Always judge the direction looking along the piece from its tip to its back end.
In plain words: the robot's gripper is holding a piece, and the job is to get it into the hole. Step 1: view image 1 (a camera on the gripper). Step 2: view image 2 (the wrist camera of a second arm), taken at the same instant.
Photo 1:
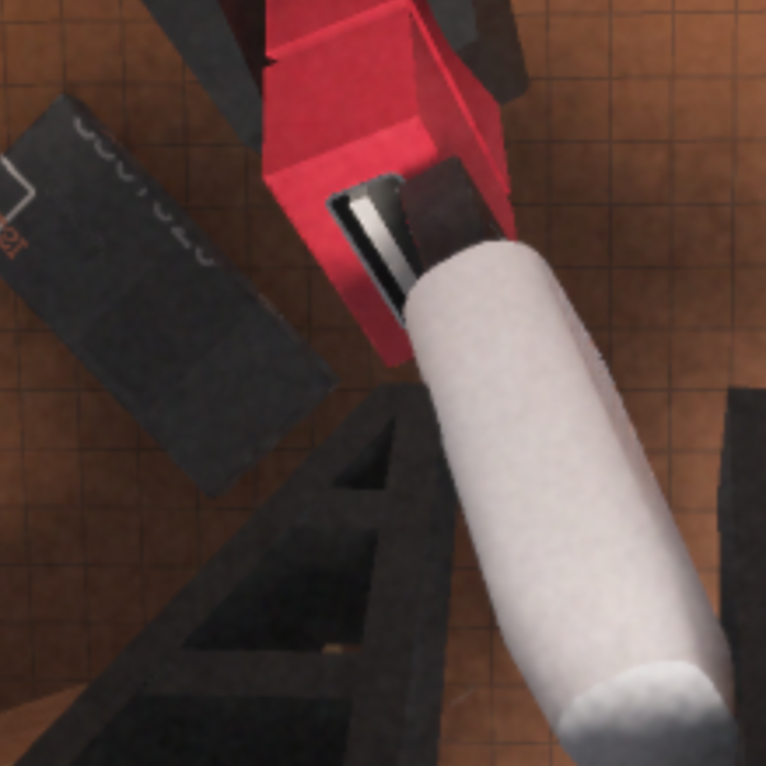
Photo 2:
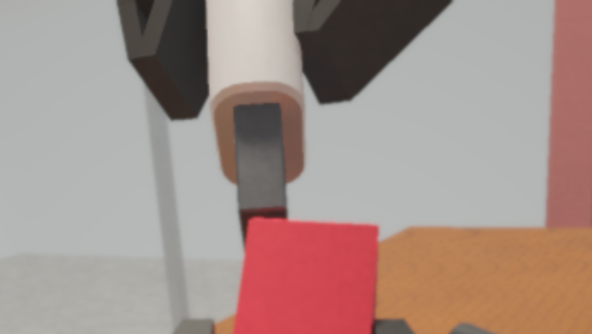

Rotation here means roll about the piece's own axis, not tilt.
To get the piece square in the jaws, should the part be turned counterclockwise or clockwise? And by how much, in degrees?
24° counterclockwise
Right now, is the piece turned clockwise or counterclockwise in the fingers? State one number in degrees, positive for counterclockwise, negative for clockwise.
-24
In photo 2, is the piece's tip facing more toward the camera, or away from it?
Toward
